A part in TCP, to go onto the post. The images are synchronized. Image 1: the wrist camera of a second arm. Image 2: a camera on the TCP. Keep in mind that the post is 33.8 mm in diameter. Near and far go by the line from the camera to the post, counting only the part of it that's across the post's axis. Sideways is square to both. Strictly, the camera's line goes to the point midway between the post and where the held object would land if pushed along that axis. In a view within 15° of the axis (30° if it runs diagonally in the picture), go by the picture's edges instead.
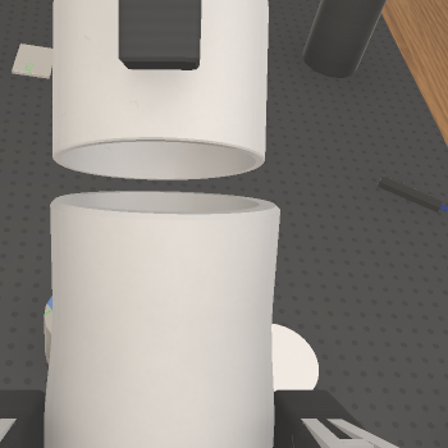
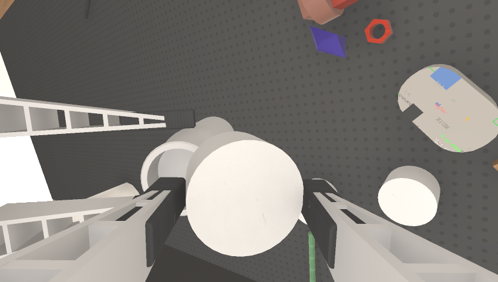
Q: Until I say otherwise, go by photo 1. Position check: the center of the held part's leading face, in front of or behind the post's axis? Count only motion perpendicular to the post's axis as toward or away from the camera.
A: Behind

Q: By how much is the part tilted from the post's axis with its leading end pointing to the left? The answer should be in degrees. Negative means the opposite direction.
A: -1

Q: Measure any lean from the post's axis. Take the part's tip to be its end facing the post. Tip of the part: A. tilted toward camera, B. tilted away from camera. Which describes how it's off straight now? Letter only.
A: A

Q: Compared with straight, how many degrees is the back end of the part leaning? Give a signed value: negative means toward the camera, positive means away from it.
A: +13°
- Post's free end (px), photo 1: (165, 200)
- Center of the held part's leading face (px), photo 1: (158, 163)
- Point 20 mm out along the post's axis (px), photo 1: (169, 55)
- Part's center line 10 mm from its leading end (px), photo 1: (159, 108)
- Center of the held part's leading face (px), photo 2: (233, 177)
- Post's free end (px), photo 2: (179, 179)
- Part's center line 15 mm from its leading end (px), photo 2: (240, 188)
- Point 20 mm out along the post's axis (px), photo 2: (165, 196)
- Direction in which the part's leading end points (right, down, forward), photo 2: [-0.23, -0.13, 0.96]
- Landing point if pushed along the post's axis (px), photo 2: (233, 174)
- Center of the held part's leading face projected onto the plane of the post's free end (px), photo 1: (158, 187)
